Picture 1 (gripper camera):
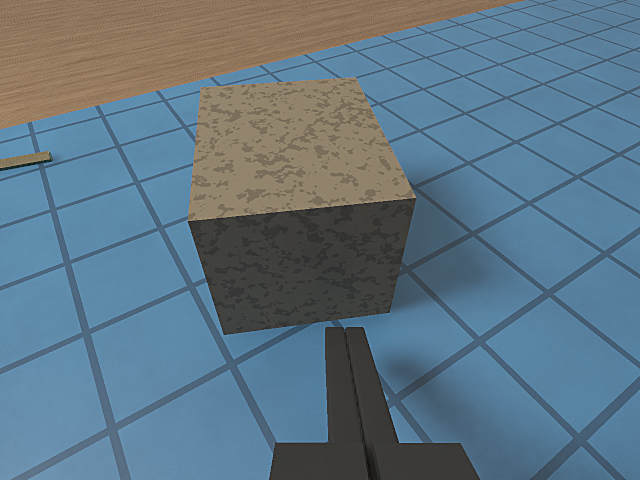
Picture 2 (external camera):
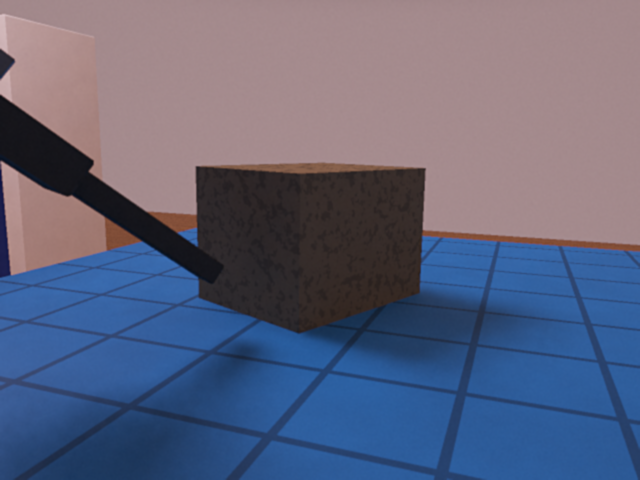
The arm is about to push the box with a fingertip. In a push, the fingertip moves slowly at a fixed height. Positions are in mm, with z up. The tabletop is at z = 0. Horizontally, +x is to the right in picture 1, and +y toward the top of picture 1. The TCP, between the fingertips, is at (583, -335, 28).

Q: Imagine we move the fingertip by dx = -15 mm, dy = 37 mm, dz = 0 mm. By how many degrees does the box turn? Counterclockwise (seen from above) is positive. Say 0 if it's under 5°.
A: 0

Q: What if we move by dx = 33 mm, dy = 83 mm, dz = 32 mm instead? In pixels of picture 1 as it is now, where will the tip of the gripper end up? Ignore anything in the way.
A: (410, 143)

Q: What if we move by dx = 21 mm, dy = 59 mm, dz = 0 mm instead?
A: (382, 229)

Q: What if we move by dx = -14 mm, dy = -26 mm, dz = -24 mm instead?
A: (305, 434)
